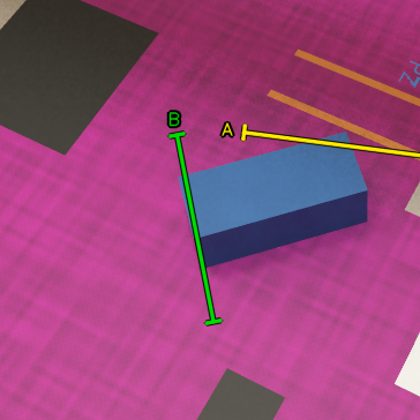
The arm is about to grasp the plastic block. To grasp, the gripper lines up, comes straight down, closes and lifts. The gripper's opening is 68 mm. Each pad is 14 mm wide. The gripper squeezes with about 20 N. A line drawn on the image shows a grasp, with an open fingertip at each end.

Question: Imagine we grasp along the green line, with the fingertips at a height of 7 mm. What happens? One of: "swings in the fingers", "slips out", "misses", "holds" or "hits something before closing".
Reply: holds
